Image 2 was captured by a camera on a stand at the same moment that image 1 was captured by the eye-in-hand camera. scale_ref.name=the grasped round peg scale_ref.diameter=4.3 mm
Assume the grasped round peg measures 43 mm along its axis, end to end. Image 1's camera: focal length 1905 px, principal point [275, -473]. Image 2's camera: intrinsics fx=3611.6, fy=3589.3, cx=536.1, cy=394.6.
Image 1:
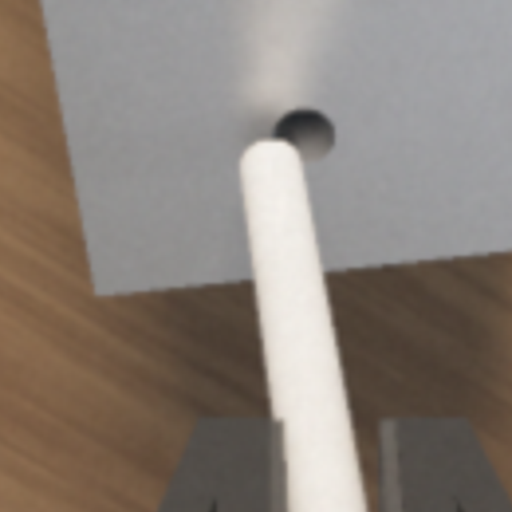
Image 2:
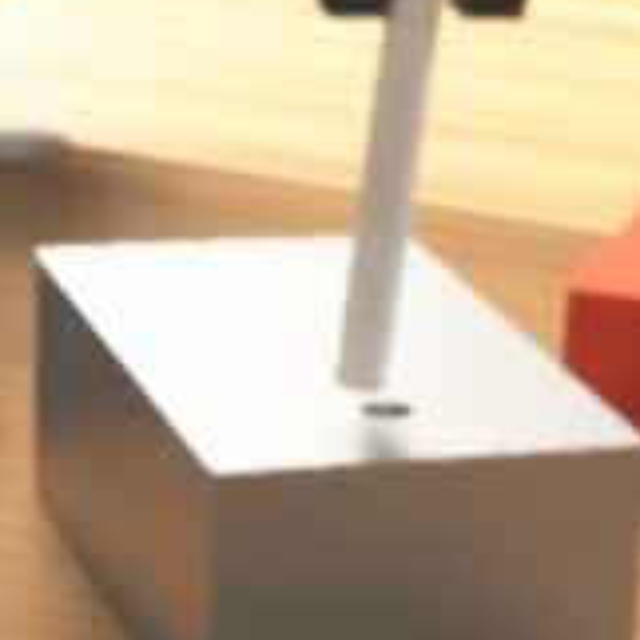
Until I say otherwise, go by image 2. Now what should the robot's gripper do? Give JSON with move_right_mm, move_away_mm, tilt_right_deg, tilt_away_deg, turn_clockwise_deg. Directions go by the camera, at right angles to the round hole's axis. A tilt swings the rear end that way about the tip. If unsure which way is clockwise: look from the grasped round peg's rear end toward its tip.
{"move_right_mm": 2.1, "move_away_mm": 1.5, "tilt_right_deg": -5, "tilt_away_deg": -2, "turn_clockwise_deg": 0}
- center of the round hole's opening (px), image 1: [304, 136]
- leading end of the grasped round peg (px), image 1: [270, 167]
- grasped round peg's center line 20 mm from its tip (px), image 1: [301, 360]
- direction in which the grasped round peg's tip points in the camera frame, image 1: [-0.10, -0.26, 0.96]
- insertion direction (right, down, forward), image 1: [0.00, -0.28, 0.96]
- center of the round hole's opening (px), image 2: [386, 409]
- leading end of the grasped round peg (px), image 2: [359, 386]
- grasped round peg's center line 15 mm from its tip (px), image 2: [386, 197]
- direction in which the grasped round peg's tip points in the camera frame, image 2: [-0.15, 0.95, 0.26]
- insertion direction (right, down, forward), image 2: [-0.06, 0.95, 0.30]
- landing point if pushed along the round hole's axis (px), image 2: [358, 414]
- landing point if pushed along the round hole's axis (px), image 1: [270, 148]
